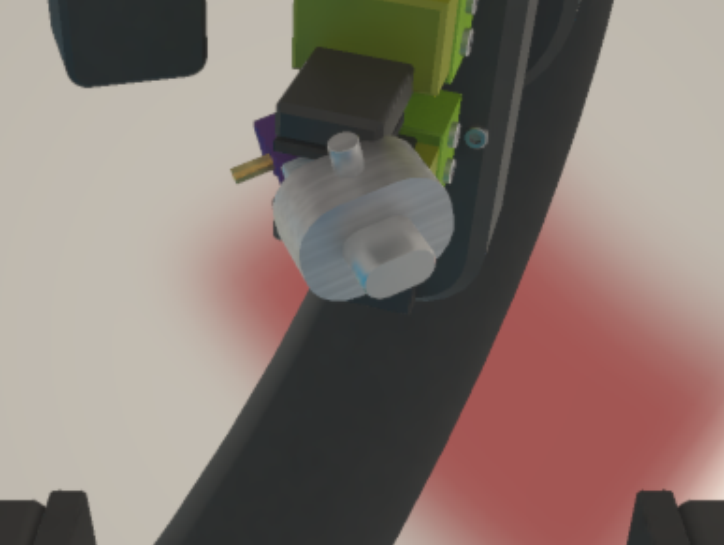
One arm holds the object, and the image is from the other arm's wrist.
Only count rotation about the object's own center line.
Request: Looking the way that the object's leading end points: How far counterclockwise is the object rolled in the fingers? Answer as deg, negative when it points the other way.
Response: -15
